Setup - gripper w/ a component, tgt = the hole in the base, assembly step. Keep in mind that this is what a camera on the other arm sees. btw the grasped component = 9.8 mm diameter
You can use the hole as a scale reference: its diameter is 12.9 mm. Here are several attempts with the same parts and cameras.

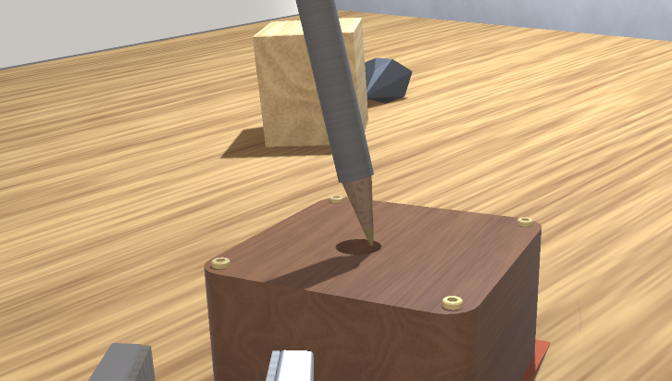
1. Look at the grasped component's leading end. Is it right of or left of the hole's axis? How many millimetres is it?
Right, 3.7 mm

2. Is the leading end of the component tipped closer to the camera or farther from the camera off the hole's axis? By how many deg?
Closer, 7.7 degrees

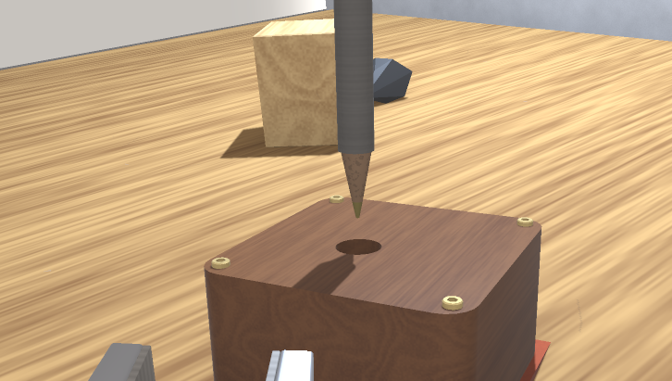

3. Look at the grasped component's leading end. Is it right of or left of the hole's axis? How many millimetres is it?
Left, 0.1 mm

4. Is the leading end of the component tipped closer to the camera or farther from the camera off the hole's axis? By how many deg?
Closer, 0.4 degrees

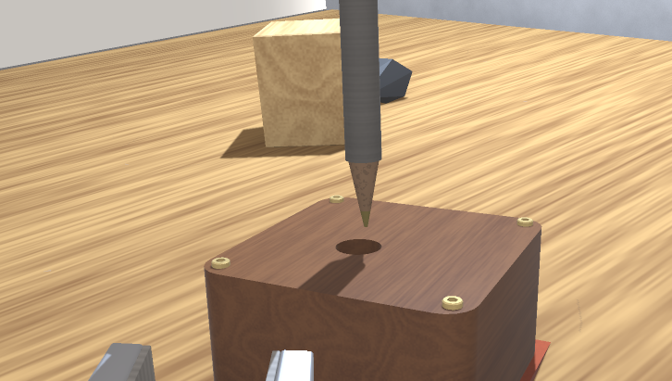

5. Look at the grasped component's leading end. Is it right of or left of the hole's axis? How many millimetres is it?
Right, 2.2 mm

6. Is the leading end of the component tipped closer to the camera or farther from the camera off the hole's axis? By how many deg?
Closer, 1.1 degrees
